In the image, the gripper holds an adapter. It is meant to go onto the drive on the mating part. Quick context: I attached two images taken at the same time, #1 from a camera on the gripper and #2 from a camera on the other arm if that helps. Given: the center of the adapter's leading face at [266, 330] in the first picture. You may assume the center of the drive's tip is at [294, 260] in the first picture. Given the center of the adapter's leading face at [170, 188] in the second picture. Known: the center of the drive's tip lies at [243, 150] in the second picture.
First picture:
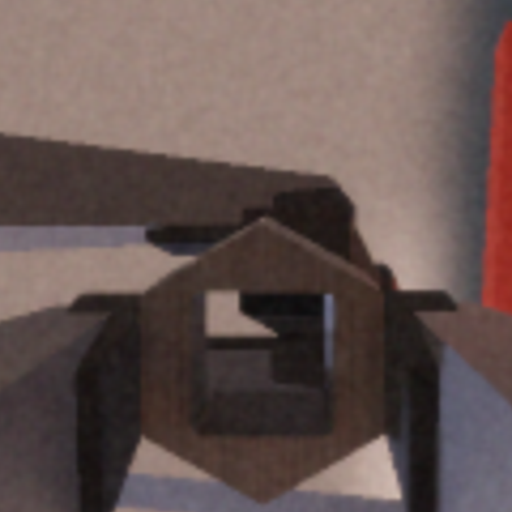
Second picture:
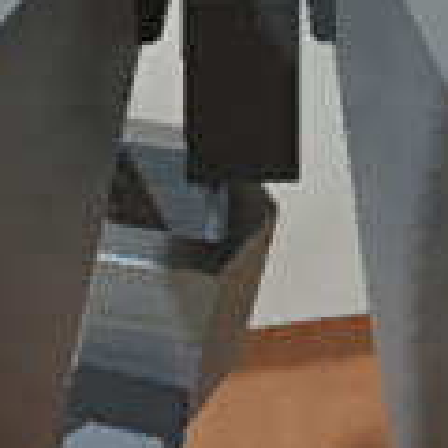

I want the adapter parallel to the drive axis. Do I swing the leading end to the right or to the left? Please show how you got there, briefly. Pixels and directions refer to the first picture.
Leading end at [266, 330]
20 mm back along its center line: [263, 358]
If it were straight, that would be at [233, 313]
The difference has a component of 29.2 px to the right
At about 10.48 px/mm, that's 29.2 / 10.48 = 2.8 mm
Its back end leans asin(2.8 / 20) = 8° that way, so its leading end points to the left
Answer: Right

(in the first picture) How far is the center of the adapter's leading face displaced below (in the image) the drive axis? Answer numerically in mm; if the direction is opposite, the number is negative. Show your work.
Leading end at [266, 330], drive at [294, 260]
Gap along the axis ≈ 3.0 mm
Pushed straight on, it lands at [270, 333]
Its miss has a component of 71.9 px toward the bottom of the picture
Scale that way ≈ 8.77 px/mm
Offset = 71.9 / 8.77 = 8.2 mm
Answer: 8.2

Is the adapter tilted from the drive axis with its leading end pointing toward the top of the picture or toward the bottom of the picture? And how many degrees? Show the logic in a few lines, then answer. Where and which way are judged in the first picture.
Leading end at [266, 330]
20 mm back along its center line: [263, 358]
If it were straight, that would be at [233, 313]
The difference has a component of 44.8 px toward the bottom of the picture
At about 10.7 px/mm, that's 44.8 / 10.7 = 4.2 mm
Its back end leans asin(4.2 / 20) = 12° that way, so its leading end points toward the top of the picture
Answer: 12° up

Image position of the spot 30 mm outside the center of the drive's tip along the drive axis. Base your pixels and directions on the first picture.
[249, 213]

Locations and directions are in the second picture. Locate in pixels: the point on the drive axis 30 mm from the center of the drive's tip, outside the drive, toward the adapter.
[245, 373]

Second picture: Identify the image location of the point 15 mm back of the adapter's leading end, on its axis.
[148, 288]

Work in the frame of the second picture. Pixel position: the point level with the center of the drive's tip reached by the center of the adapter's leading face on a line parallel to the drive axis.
[169, 165]
